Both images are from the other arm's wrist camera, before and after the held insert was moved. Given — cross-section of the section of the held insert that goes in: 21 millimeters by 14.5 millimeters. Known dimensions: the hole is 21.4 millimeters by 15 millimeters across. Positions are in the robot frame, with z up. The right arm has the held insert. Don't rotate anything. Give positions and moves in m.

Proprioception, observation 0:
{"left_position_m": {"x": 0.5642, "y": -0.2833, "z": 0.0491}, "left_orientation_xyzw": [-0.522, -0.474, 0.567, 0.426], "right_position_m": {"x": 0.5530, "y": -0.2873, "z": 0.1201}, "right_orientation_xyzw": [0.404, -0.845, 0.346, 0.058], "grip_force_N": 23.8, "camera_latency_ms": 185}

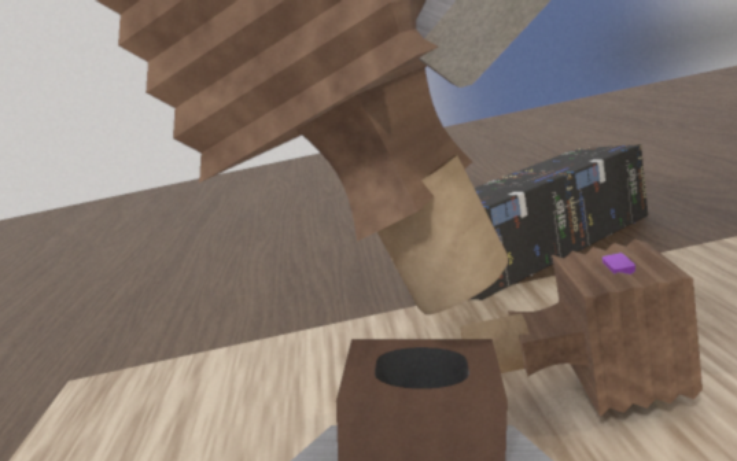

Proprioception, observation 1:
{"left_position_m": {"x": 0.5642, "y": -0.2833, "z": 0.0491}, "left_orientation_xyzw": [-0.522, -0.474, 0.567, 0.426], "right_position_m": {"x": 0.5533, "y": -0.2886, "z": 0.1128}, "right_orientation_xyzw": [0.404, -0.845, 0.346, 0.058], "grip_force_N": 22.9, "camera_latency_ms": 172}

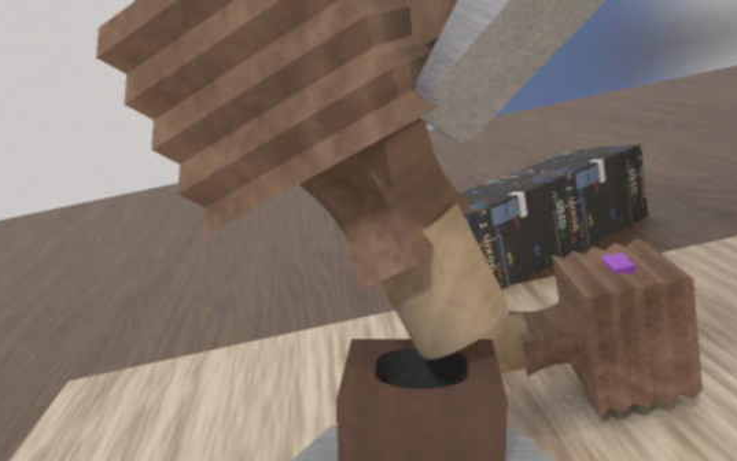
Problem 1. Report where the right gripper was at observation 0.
{"x": 0.5530, "y": -0.2873, "z": 0.1201}
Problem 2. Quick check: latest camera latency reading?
172 ms
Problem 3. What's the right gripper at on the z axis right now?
0.1128 m
